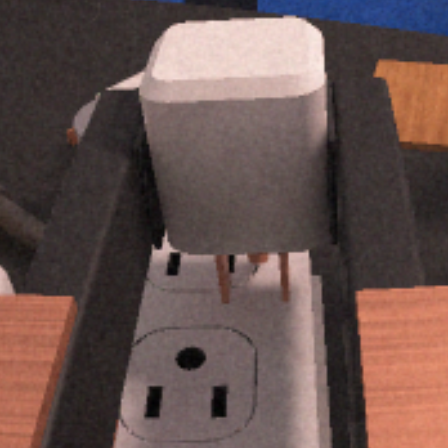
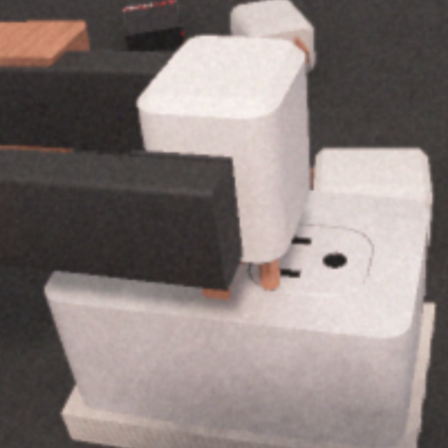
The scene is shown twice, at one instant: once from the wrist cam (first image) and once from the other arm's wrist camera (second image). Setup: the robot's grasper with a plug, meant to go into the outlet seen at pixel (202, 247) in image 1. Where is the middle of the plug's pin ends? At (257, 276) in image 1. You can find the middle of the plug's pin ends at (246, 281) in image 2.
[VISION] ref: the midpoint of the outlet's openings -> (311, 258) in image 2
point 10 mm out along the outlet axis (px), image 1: (197, 214)
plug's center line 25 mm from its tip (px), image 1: (247, 186)
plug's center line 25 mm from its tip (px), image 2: (235, 193)
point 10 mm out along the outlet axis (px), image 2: (309, 225)
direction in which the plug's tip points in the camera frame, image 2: [-0.03, 0.73, 0.68]
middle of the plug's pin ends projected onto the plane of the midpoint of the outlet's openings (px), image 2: (247, 288)
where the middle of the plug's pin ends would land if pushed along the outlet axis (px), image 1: (258, 283)

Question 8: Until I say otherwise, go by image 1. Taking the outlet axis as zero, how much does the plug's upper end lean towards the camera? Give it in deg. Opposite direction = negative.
0

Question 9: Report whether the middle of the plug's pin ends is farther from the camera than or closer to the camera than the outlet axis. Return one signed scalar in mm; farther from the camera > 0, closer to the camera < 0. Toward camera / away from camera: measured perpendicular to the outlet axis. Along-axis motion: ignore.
-15

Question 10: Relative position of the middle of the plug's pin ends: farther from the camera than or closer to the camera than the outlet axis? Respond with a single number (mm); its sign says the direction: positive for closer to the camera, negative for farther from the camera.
+15
